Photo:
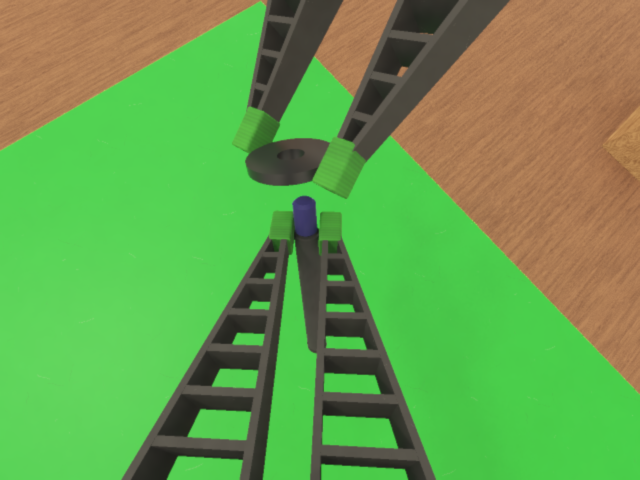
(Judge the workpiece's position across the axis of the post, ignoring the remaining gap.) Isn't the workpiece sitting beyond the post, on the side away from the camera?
No
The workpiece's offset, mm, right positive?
-3.3 mm
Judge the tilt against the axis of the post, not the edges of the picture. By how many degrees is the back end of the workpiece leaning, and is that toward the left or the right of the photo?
2°, toward the left.
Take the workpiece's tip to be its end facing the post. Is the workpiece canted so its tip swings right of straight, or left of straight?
Right
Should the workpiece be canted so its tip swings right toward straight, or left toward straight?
Left
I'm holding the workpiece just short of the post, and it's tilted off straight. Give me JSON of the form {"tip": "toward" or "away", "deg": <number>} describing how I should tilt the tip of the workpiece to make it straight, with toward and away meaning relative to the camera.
{"tip": "away", "deg": 5}
